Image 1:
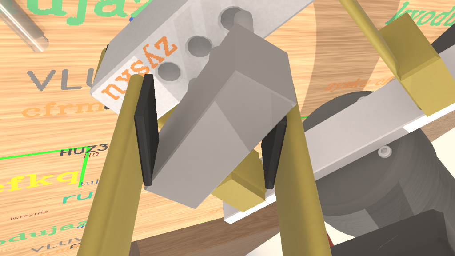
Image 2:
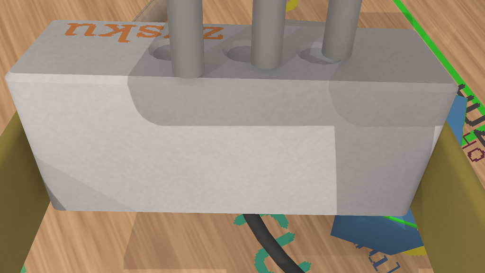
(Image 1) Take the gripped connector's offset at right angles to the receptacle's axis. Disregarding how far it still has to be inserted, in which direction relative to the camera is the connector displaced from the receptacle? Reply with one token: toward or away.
away
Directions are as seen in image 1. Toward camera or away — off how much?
1.0 mm away from the camera.
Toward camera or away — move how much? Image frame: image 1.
1.0 mm toward the camera.
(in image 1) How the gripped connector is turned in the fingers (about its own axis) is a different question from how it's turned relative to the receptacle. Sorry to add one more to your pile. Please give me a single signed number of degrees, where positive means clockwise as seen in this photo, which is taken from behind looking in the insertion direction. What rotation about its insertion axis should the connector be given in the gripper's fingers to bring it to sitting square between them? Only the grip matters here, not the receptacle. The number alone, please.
-29.1
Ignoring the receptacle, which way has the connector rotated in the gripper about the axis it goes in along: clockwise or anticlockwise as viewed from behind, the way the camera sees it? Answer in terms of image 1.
clockwise
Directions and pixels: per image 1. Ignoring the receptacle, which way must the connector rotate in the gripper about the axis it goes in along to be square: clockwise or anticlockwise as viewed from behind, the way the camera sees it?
anticlockwise
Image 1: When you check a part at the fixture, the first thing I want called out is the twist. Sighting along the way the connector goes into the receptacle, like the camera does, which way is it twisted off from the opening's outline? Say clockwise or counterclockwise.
counterclockwise
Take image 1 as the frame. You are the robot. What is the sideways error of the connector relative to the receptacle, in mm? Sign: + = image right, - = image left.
+5.2 mm
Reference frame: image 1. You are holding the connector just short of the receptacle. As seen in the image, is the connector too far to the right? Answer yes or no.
Yes
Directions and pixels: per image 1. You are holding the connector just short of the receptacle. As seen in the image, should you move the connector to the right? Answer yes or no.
No
